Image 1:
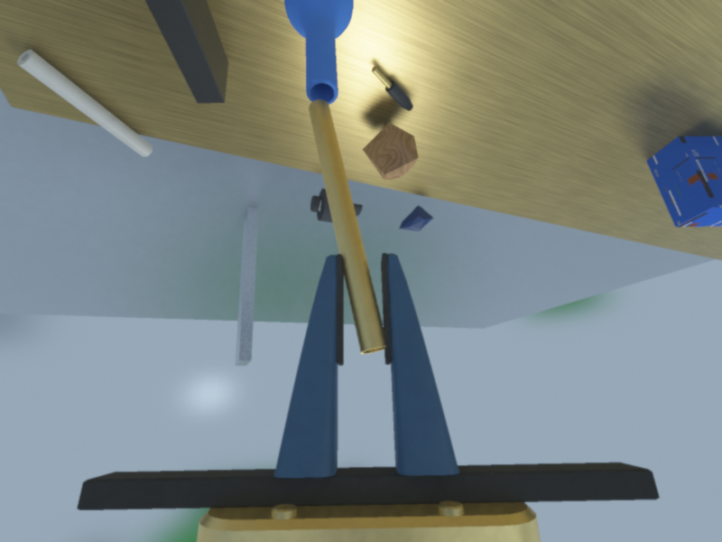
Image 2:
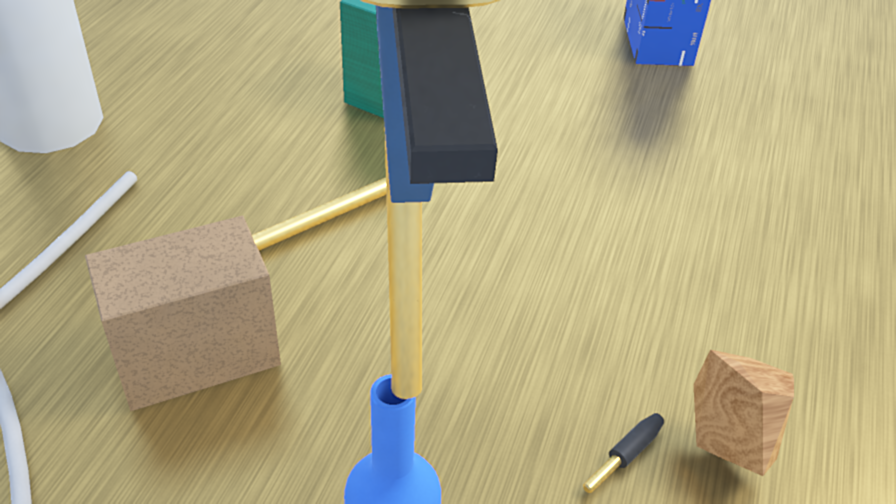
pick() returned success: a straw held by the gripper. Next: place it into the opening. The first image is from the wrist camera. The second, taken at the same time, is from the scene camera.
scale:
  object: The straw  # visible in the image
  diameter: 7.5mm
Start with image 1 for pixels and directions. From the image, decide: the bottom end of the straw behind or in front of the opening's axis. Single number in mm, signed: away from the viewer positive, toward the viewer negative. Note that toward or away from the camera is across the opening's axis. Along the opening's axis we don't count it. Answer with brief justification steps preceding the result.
Image 1: tip at (319, 108), opening at (322, 93)
Image 2: tip at (406, 388), opening at (393, 391)
Let g be the gap along the axis, d the offset away from image 1's camera, and s the offset to the right in image 1
s ≈ -1.4 mm
In image 1 it looks 4.7 mm out along the axis: 0.67 g + 0.75 d + 0.01 s = 4.7
In image 2 it looks 3.4 mm across the axis (right is positive): 1.0 d + 0.04 s = 3.4
Solving: g = 3.2 mm, d = 3.5 mm
Answer: +3.5
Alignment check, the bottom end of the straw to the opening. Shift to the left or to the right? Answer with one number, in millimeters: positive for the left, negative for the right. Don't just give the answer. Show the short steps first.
Tip at (319, 108), opening at (322, 93)
Gap along the axis ≈ 3.2 mm
Pushed straight in, it lands at (318, 101)
Its miss has a component of 3.9 px to the left
Scale that way ≈ 2.85 px/mm
Offset = 3.9 / 2.85 = 1.4 mm
Answer: -1.4
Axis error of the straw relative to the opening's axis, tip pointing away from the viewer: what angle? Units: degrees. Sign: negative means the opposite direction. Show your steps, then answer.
Tip at (319, 108)
50 mm back along its center line: (347, 230)
If it were straight, that would be at (322, 234)
The difference has a component of 2.0 px toward the viewer
At about 1.54 px/mm, that's 2.0 / 1.54 = 1.3 mm
Its rear end leans asin(1.3 / 50) = 1° that way, so its tip points away from the viewer
Answer: +1
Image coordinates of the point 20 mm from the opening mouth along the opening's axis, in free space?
(324, 139)
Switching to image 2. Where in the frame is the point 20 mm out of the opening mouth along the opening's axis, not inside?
(393, 338)
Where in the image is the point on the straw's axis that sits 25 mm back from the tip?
(405, 308)
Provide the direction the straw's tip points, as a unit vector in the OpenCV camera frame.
[-0.02, 0.81, 0.58]
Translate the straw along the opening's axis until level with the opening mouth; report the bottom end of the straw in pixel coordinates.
(406, 396)
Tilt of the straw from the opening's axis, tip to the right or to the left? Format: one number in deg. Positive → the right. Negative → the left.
+1
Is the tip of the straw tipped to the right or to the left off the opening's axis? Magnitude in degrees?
1° right
